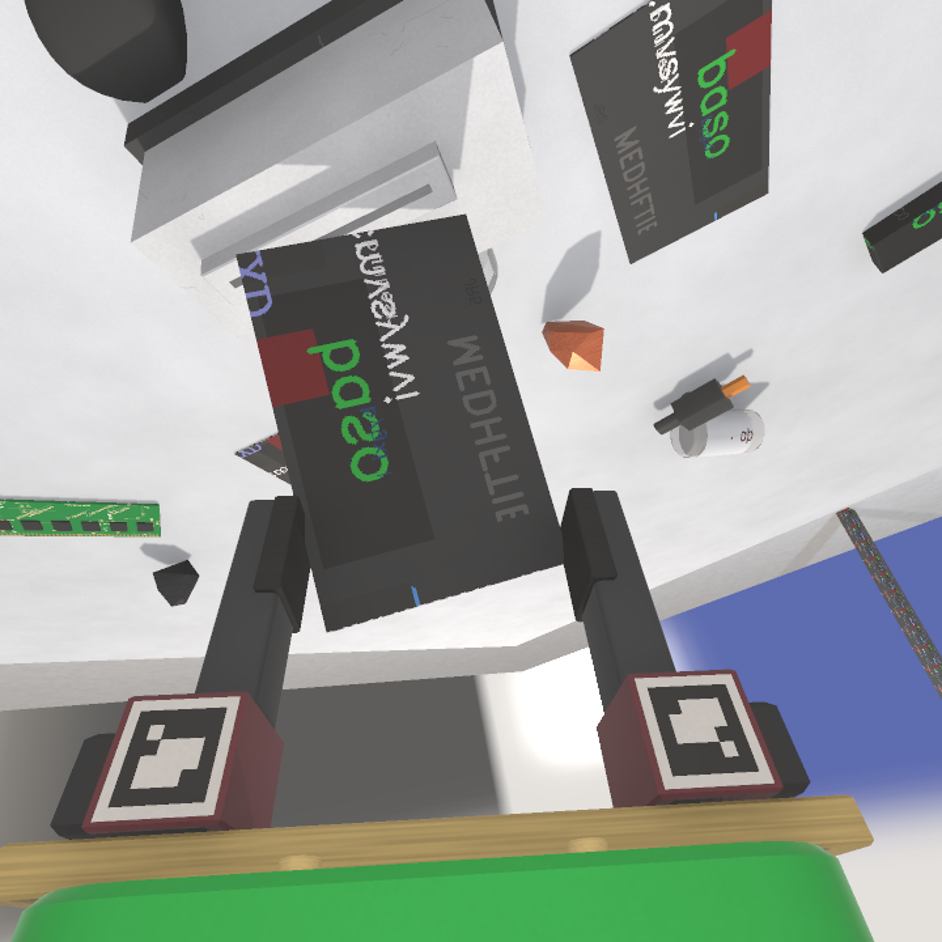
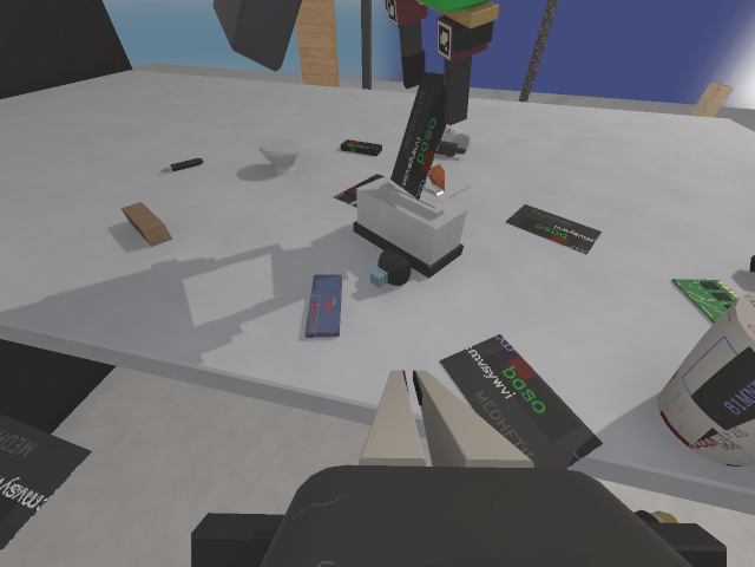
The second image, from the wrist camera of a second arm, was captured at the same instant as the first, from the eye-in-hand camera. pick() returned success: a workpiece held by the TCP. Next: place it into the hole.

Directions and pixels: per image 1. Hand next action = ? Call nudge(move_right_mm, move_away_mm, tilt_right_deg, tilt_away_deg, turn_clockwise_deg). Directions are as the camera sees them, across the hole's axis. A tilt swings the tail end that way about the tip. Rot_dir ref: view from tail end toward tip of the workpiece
nudge(-6.7, 3.9, -7, -20, -23)
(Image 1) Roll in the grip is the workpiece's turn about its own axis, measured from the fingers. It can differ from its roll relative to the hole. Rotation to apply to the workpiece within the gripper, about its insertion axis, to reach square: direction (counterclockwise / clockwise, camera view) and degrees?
counterclockwise, 4.3°
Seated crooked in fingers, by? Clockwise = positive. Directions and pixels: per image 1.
+4.3°
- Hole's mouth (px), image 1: [326, 239]
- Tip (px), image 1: [354, 234]
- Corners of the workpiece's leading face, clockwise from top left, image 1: [241, 252], [460, 214], [459, 216], [243, 255]
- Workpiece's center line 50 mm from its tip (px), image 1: [409, 437]
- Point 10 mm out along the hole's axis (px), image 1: [329, 267]
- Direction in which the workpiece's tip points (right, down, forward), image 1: [-0.27, -0.96, 0.12]
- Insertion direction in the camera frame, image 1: [-0.18, -0.87, 0.46]
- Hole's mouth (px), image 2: [410, 196]
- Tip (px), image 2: [403, 189]
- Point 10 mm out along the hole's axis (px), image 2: [411, 185]
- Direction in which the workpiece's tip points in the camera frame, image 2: [-0.29, 0.82, 0.49]
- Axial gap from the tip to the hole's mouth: 4 mm
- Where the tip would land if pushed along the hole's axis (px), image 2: [403, 193]
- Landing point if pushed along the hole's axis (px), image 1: [353, 223]
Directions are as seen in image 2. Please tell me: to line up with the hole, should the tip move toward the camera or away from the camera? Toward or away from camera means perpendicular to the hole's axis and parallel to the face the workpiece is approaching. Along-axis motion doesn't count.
Toward
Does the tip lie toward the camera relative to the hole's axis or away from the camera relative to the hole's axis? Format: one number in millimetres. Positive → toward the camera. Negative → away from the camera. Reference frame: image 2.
-4
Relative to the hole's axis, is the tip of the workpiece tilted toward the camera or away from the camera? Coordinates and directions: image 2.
Toward
